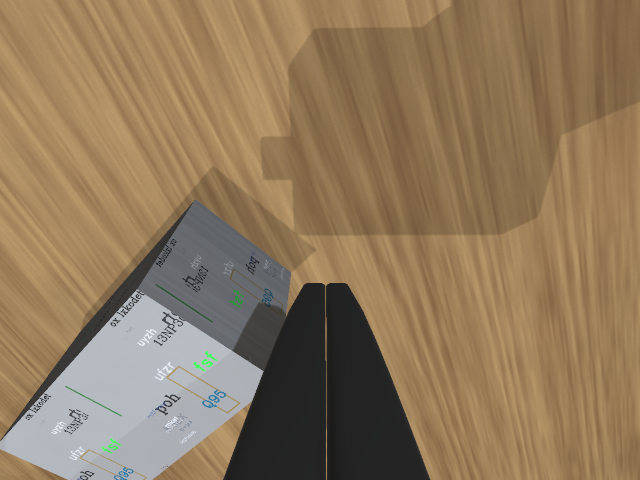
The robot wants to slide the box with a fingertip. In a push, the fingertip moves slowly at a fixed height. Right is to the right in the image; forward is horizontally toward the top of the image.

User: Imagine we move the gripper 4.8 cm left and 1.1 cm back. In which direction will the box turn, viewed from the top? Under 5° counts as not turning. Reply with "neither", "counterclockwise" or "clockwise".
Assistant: counterclockwise

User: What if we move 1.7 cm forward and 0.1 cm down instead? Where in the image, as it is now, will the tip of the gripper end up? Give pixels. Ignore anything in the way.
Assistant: [326, 249]

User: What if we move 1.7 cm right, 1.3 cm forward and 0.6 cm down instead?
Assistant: [378, 250]

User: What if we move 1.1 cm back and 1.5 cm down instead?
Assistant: [325, 295]

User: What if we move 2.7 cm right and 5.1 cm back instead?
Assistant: [395, 405]
